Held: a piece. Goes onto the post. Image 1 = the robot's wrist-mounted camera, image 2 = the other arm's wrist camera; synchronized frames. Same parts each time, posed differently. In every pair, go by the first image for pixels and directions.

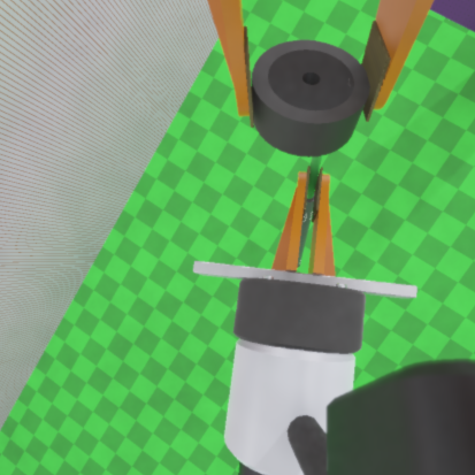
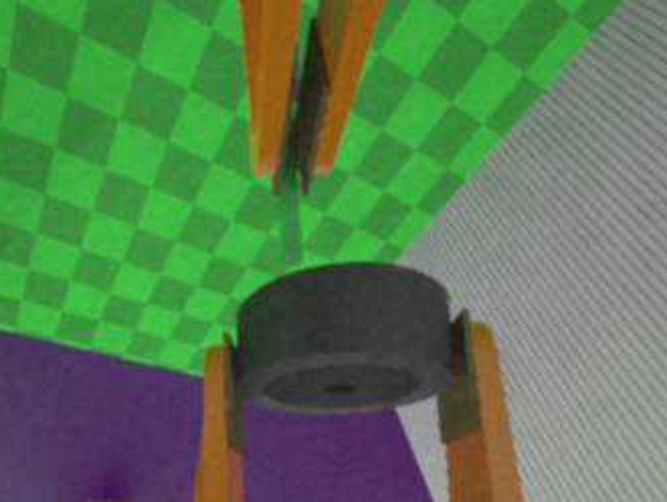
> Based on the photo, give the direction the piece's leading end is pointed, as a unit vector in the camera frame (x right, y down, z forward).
[-0.05, 0.35, 0.94]

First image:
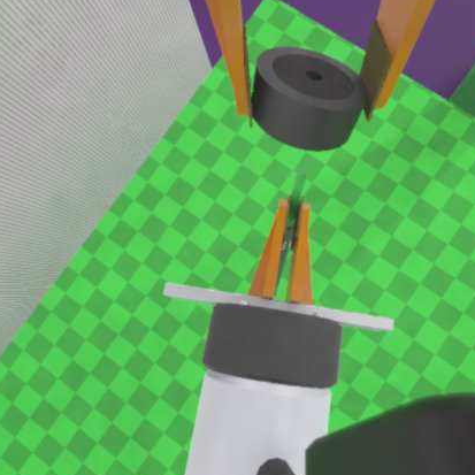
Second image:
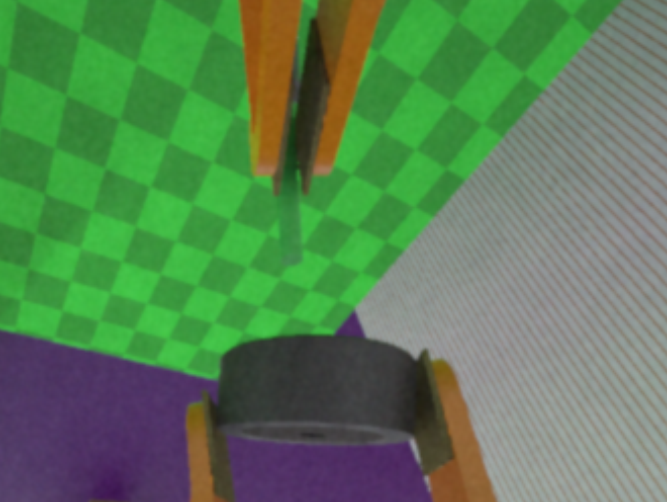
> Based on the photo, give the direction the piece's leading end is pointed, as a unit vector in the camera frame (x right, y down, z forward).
[-0.20, 0.52, 0.83]

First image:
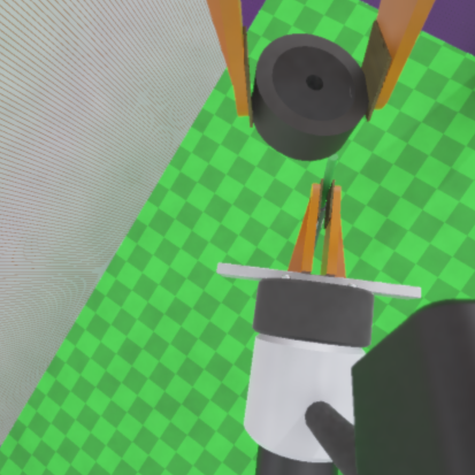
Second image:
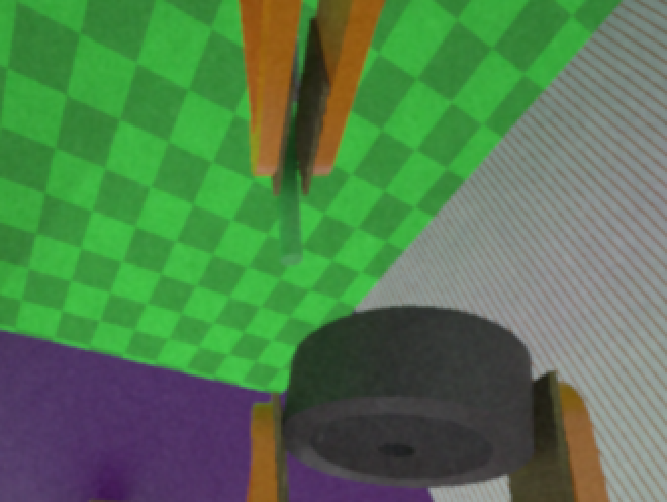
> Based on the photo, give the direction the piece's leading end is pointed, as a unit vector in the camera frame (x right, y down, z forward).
[-0.19, 0.20, 0.96]

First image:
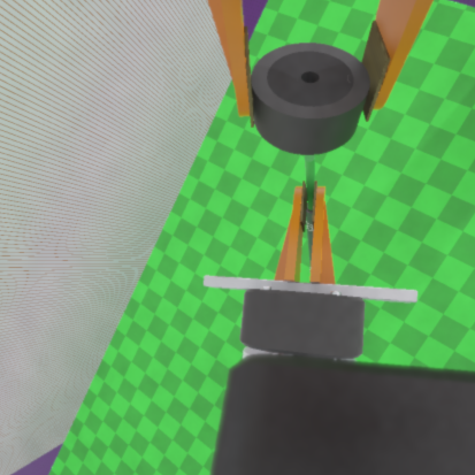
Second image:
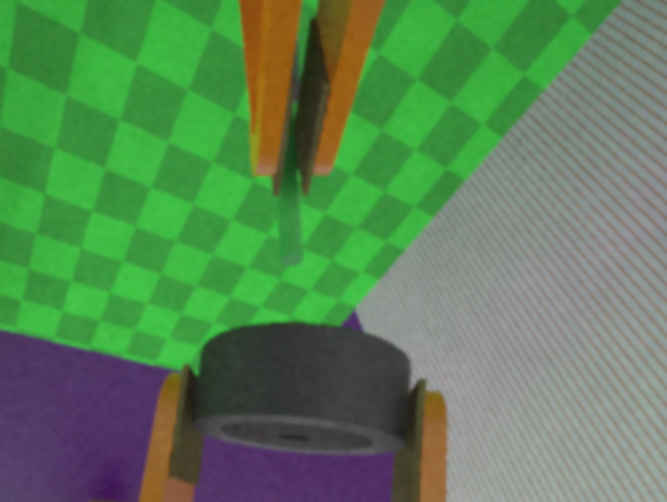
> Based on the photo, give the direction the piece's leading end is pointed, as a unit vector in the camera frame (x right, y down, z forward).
[0.00, 0.41, 0.91]
